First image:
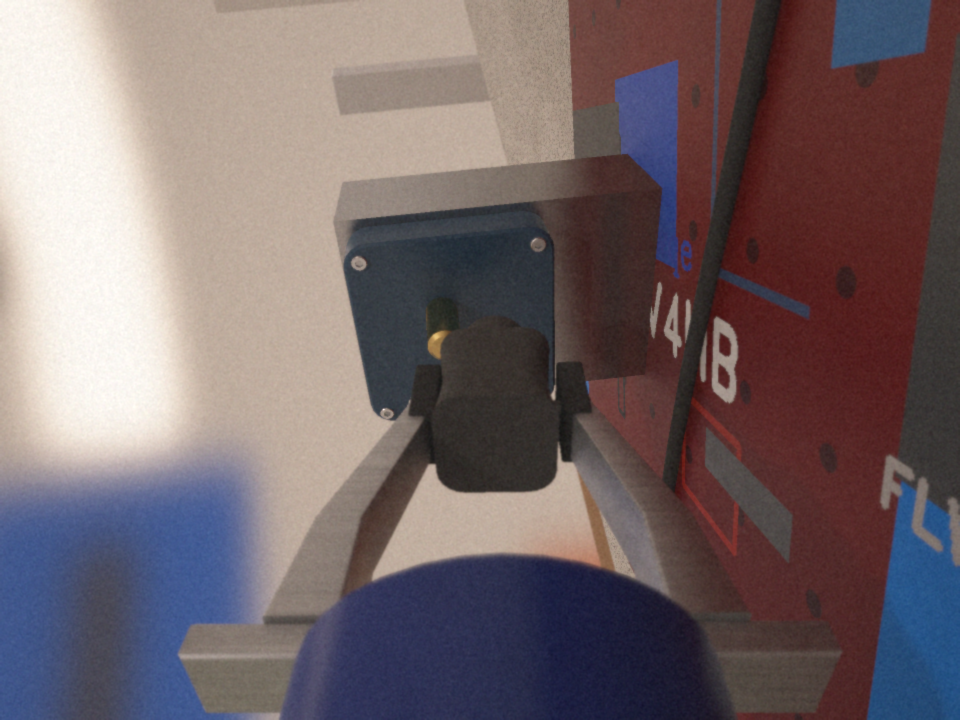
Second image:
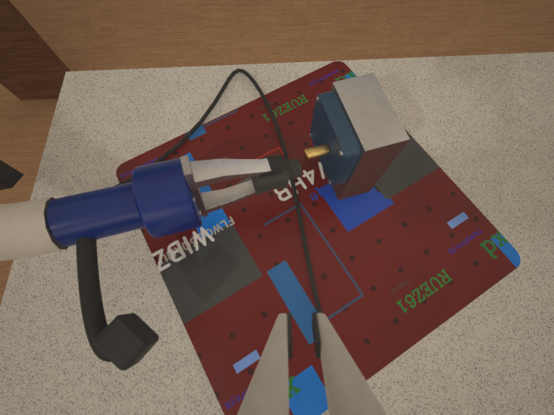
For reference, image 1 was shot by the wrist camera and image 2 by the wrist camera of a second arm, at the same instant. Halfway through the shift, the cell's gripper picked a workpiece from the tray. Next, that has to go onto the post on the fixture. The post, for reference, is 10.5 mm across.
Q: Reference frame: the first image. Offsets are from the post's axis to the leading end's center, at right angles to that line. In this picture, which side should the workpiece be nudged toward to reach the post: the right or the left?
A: It should be nudged toward the left.

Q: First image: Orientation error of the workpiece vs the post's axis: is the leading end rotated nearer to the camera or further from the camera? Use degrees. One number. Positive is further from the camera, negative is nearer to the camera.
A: 2

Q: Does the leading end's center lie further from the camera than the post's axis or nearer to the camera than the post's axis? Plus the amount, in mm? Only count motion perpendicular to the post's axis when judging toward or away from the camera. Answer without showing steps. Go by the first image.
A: nearer, 3 mm

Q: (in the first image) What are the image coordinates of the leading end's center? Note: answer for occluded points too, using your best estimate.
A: [494, 342]

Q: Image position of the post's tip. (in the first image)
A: [445, 347]

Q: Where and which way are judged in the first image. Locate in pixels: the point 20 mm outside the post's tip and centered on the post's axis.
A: [449, 386]

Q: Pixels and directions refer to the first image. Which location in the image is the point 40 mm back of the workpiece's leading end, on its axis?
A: [495, 429]

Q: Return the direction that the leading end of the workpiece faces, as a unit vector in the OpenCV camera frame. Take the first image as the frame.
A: [0.02, -0.54, 0.84]

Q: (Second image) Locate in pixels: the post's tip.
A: [305, 155]

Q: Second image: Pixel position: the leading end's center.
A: [298, 167]

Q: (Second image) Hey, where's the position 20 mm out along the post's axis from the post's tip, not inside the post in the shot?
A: [284, 160]

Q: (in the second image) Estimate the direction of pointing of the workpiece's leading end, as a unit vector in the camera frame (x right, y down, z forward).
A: [0.95, -0.25, 0.21]

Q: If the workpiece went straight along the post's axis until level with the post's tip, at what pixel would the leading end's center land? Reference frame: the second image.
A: [305, 166]

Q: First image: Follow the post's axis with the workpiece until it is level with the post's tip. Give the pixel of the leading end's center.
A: [492, 331]
